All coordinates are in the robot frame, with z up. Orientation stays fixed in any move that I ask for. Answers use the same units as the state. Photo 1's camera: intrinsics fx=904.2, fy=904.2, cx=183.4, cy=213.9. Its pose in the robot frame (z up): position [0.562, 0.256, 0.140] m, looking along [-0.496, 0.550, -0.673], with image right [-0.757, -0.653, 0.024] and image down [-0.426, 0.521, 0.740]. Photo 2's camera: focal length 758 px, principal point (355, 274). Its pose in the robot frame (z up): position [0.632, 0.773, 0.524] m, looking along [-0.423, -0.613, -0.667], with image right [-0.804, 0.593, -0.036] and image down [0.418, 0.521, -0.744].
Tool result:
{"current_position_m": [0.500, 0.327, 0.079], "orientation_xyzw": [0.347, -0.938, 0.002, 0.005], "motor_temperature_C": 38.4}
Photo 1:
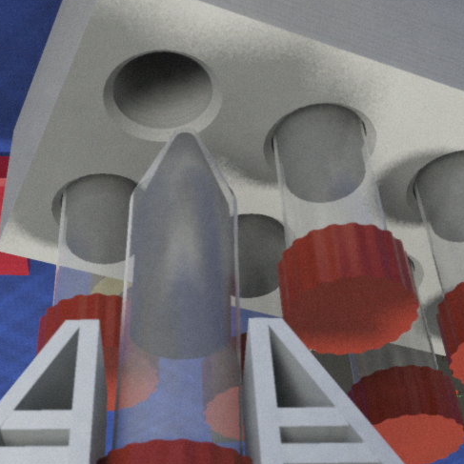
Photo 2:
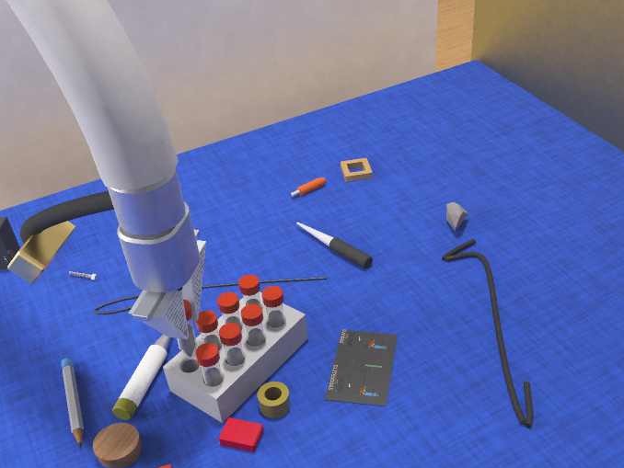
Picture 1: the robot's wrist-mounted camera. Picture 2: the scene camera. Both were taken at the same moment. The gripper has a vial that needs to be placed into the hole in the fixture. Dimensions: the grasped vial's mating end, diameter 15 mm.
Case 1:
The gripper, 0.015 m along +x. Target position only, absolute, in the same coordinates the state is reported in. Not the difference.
[0.515, 0.327, 0.079]
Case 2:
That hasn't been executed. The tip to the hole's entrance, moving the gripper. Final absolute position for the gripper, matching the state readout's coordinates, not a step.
[0.503, 0.329, 0.071]
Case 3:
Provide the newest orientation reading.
[0.347, -0.938, 0.002, 0.005]
